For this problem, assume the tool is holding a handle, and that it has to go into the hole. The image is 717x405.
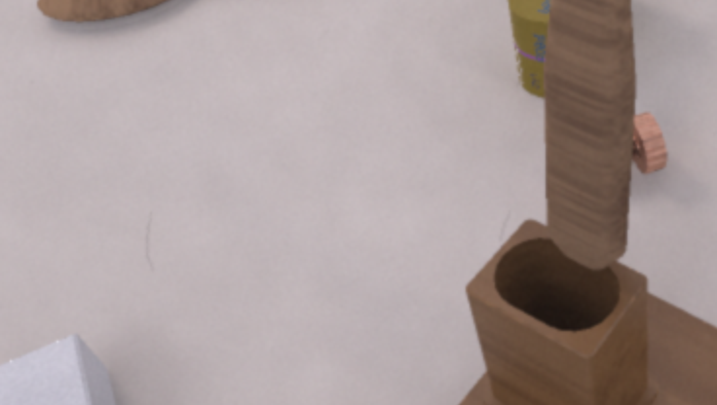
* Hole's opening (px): (556, 282)
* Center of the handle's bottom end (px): (586, 254)
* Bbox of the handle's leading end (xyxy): [562, 240, 609, 269]
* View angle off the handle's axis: 45 deg
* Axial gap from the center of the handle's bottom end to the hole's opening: 1.6 mm
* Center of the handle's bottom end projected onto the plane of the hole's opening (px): (586, 260)
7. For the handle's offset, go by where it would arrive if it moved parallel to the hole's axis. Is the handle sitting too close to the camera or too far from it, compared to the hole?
Too far
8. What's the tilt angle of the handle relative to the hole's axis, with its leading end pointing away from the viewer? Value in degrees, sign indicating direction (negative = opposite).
-7
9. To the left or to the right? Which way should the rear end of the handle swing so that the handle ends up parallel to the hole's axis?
Left
